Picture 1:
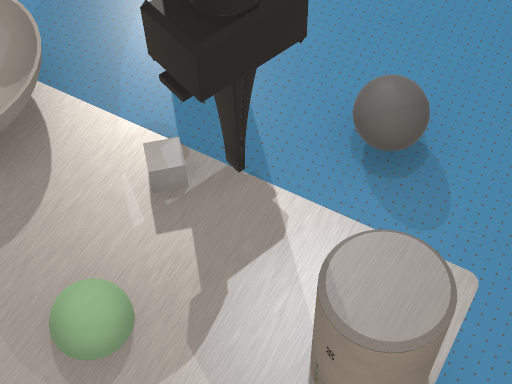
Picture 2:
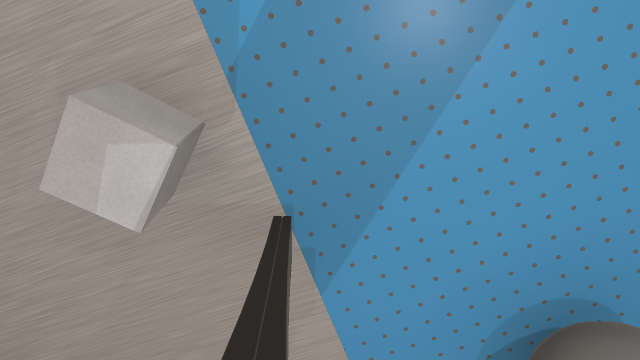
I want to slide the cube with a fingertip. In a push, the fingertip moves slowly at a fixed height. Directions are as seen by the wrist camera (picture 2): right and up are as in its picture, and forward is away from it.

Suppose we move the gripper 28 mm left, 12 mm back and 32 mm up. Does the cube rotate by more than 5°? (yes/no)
yes

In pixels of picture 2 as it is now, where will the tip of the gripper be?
(186, 133)

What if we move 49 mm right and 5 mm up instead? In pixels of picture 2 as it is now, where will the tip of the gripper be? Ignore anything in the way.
(433, 218)

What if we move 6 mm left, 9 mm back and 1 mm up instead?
(260, 234)
